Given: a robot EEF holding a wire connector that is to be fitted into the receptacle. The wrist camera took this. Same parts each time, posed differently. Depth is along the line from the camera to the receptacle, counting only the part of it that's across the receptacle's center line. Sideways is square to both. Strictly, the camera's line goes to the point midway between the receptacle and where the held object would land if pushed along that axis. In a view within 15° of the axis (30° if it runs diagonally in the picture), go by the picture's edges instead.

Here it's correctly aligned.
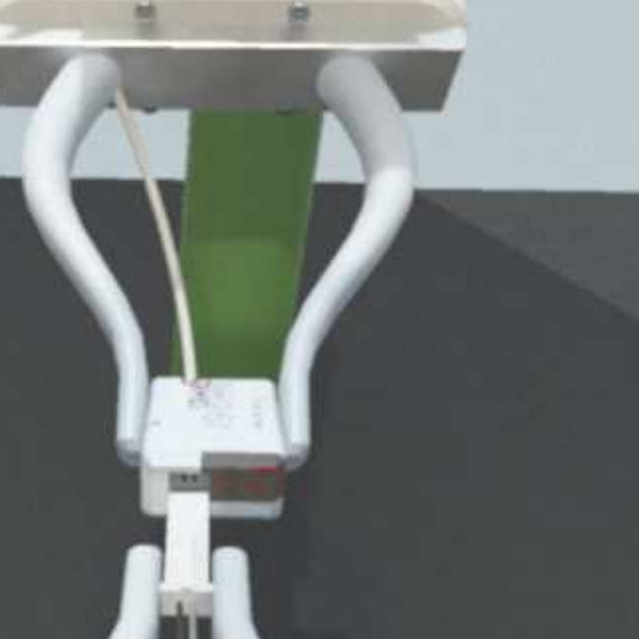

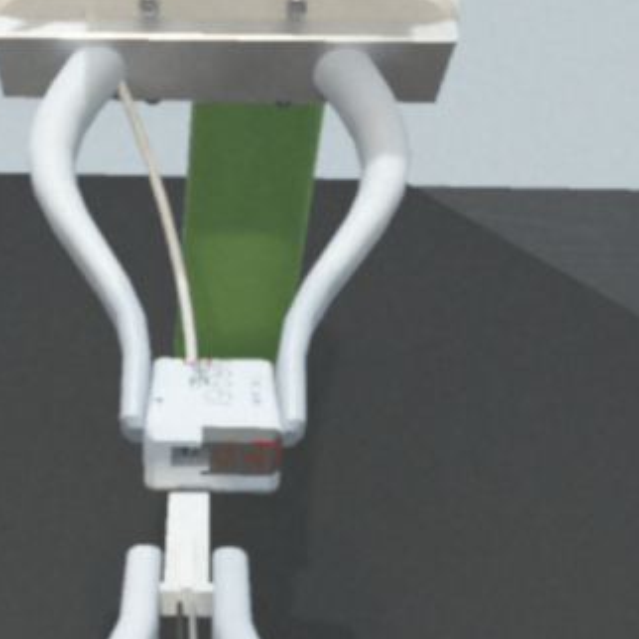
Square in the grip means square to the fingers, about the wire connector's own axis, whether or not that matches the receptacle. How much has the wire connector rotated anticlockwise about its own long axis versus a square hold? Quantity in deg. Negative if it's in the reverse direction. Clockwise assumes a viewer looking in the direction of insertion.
0
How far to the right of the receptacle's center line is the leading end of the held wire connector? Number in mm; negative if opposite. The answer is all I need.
0.0
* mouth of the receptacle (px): [190, 458]
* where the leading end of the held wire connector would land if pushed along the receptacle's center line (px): [189, 459]

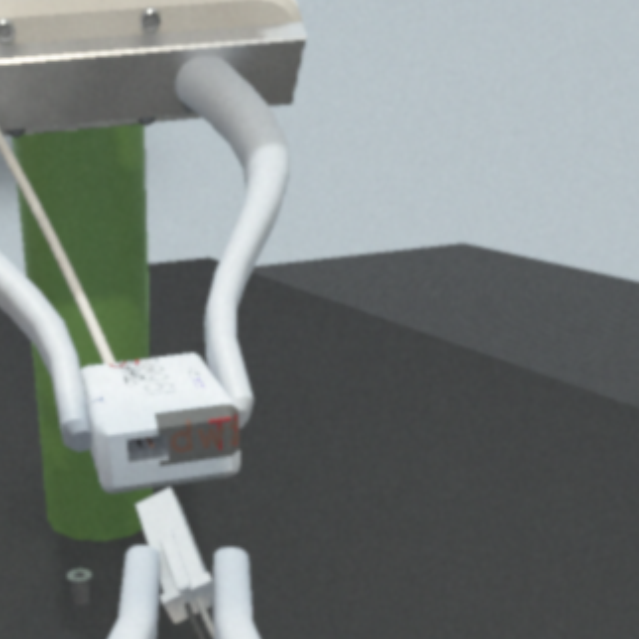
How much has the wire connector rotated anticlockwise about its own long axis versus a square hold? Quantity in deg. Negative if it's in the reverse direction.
24
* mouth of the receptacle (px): [147, 449]
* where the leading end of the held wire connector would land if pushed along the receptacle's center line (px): [150, 486]

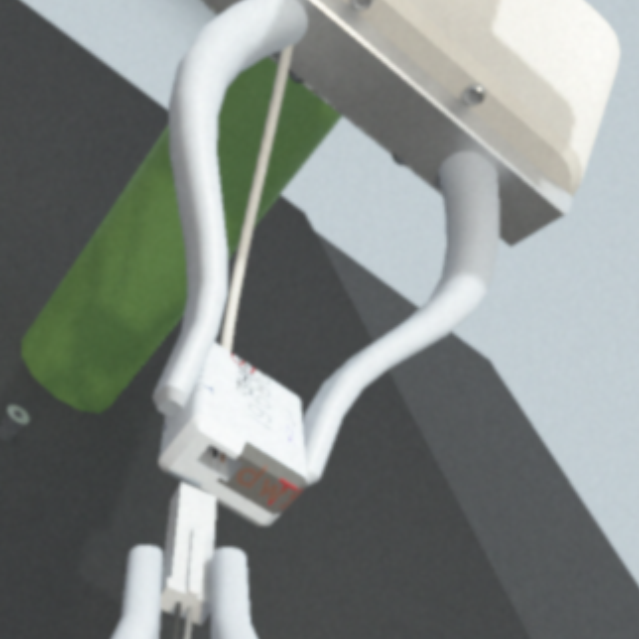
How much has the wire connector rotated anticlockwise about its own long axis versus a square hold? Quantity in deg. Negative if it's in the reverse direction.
-25
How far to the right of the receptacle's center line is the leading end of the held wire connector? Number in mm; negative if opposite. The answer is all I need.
-4.3
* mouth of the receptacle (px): [218, 463]
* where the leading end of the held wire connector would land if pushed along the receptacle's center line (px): [196, 463]
